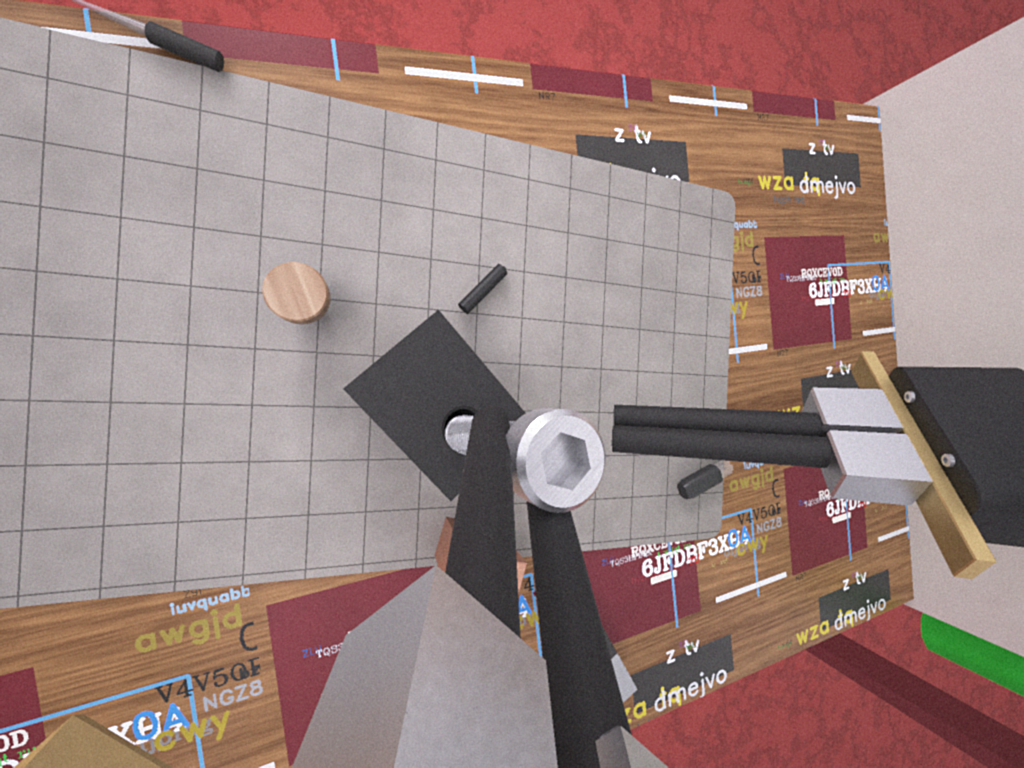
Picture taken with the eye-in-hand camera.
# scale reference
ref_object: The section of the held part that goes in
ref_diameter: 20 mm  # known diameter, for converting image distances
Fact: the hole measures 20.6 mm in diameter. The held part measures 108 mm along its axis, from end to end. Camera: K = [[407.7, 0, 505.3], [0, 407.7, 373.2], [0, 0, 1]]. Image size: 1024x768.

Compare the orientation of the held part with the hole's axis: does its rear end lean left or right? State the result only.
Right
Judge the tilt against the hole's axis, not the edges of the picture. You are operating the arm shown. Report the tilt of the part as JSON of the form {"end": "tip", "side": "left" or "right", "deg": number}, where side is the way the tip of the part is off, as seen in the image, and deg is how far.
{"end": "tip", "side": "left", "deg": 4}
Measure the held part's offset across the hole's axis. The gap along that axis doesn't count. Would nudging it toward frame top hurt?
No
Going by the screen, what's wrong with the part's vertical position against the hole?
It's low
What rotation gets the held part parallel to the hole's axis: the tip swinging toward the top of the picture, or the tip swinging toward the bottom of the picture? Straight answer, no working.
Up
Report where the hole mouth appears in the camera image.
(463, 427)
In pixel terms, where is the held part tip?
(462, 433)
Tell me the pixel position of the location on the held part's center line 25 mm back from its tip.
(477, 437)
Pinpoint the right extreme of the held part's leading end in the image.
(478, 432)
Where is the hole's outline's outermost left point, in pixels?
(445, 428)
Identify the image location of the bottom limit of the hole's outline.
(463, 445)
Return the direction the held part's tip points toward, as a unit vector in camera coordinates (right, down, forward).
[-0.38, 0.06, 0.92]
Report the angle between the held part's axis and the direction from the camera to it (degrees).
17
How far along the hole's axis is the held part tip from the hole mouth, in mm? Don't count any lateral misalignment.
Unclear from nearly end-on: probably 0 to 21 mm. A look from the side would help.
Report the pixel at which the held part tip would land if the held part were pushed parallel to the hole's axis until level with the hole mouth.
(459, 431)
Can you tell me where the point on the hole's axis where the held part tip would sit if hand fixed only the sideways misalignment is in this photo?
(466, 429)
